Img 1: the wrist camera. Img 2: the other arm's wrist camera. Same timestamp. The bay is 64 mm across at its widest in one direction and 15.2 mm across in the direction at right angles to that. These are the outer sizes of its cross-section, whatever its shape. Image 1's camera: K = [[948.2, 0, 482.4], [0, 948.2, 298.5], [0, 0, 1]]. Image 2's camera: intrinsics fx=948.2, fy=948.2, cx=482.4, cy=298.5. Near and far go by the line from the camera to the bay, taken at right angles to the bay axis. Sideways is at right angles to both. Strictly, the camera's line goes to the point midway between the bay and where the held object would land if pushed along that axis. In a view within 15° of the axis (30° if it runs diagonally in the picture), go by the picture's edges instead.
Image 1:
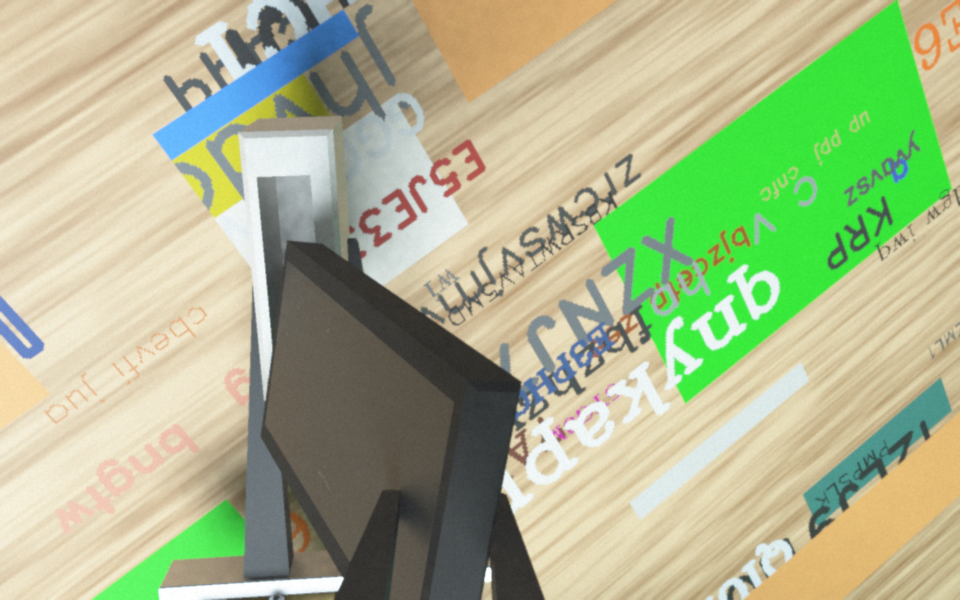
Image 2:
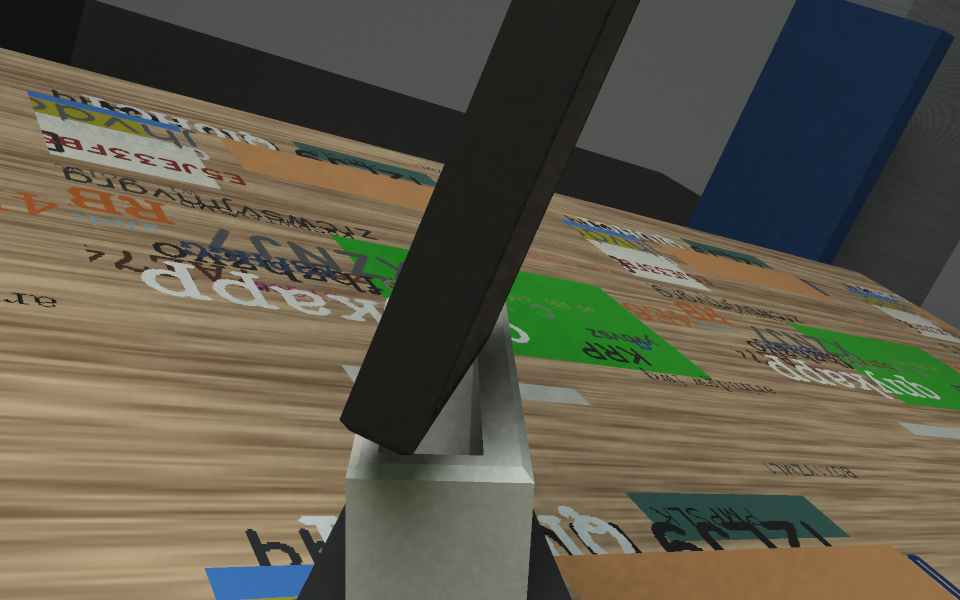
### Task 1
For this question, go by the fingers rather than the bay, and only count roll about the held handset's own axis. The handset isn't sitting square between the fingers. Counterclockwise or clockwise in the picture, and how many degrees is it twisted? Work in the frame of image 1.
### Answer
Clockwise, 8°
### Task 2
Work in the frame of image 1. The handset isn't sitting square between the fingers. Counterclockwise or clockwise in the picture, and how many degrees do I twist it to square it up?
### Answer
Counterclockwise, 8°
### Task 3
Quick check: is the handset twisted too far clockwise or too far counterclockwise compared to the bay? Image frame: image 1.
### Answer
clockwise
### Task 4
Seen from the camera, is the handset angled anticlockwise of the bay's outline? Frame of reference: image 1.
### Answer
No
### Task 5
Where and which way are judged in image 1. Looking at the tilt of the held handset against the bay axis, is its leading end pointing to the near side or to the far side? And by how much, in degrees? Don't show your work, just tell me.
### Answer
Far side, 9°
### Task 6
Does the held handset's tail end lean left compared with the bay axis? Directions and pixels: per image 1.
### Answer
No
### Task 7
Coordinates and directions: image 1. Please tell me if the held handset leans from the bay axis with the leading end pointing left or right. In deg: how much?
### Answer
Left, 18°
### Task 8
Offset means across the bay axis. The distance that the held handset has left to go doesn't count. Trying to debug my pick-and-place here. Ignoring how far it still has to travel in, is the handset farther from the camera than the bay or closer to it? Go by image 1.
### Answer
Farther
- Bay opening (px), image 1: [292, 284]
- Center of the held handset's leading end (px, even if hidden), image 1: [289, 339]
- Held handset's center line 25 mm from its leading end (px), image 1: [312, 365]
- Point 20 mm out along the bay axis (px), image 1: [284, 304]
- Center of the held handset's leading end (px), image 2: [424, 379]
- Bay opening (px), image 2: [435, 369]
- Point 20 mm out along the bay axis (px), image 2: [438, 259]
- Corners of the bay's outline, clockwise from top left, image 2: [402, 310], [475, 312], [483, 455], [377, 452]
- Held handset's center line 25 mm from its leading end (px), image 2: [486, 237]
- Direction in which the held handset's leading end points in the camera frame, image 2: [-0.39, 0.88, 0.26]
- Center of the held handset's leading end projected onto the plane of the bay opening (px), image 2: [423, 406]
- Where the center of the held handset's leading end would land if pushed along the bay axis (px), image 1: [291, 334]
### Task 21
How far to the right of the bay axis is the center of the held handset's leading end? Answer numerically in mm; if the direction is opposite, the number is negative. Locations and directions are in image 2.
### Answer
-2
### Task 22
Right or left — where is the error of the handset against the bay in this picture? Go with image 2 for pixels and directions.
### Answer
Left
